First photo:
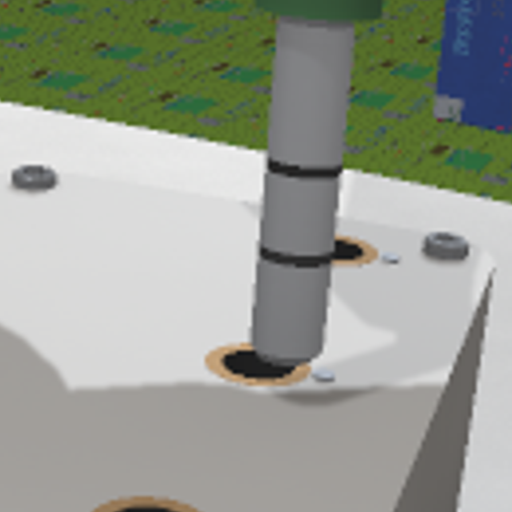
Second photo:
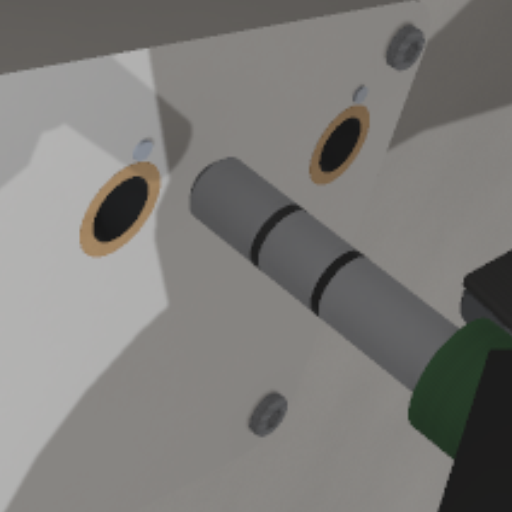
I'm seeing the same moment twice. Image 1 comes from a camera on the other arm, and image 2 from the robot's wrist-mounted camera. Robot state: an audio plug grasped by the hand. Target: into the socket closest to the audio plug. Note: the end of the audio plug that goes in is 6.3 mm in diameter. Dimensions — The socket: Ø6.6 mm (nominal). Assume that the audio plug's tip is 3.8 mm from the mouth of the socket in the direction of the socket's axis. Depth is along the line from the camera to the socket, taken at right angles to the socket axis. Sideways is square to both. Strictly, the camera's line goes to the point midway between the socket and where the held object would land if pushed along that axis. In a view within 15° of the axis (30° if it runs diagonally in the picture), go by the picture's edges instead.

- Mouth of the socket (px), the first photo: x=257, y=364
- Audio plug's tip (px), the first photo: x=285, y=357
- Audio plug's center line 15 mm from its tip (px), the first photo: x=301, y=187
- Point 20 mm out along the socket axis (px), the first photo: x=278, y=152
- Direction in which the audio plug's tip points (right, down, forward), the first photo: [-0.05, 0.92, 0.38]
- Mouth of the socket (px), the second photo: x=120, y=209
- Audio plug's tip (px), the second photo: x=209, y=182
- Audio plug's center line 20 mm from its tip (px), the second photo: x=366, y=305
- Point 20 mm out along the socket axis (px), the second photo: x=287, y=328
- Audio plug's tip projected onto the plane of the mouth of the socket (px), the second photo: x=179, y=161
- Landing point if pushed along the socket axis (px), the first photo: x=280, y=398

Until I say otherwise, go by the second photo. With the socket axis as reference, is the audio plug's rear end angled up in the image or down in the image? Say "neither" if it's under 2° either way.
Down

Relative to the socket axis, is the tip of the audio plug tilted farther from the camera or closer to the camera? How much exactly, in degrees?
3.1° farther

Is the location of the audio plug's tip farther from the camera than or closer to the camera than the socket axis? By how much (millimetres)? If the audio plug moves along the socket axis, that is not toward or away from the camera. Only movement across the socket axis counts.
3 mm farther
